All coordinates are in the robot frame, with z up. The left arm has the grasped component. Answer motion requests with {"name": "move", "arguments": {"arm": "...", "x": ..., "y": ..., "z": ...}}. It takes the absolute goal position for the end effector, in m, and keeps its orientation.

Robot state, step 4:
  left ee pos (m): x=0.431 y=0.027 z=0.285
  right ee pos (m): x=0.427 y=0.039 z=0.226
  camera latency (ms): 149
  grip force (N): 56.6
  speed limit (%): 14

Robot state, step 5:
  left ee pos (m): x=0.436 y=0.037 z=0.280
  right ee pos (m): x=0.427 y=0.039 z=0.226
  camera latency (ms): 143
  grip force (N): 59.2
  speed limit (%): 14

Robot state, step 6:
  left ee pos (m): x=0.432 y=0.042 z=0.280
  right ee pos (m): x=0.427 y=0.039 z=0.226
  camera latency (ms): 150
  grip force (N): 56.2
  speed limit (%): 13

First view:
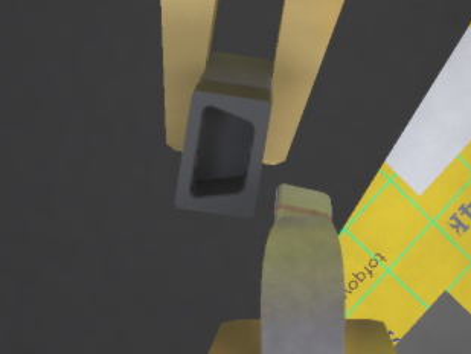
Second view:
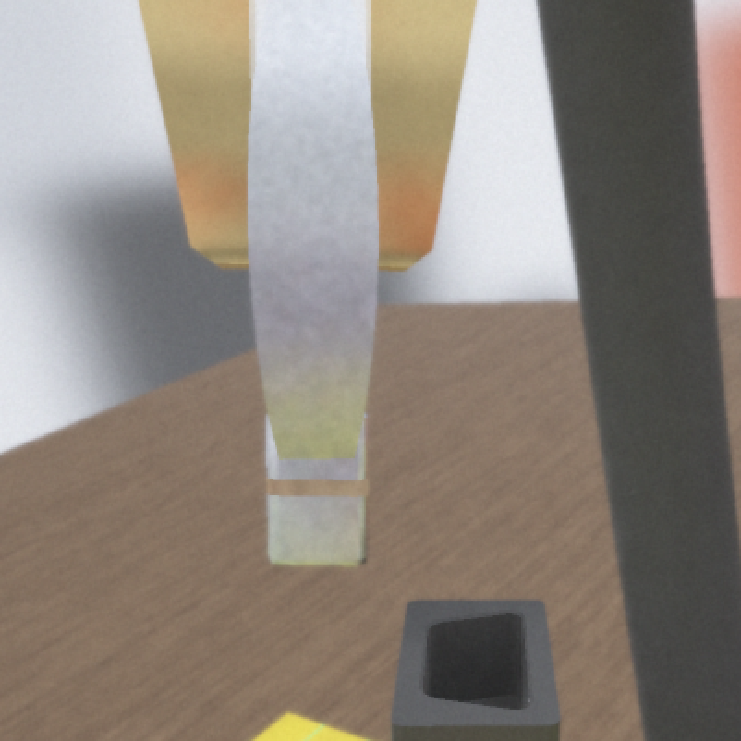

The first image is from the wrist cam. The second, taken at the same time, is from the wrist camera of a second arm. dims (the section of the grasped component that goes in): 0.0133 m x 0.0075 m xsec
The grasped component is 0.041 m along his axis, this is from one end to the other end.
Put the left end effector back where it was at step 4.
{"name": "move", "arguments": {"arm": "left", "x": 0.431, "y": 0.027, "z": 0.285}}
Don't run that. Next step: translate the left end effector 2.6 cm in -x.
{"name": "move", "arguments": {"arm": "left", "x": 0.406, "y": 0.042, "z": 0.280}}
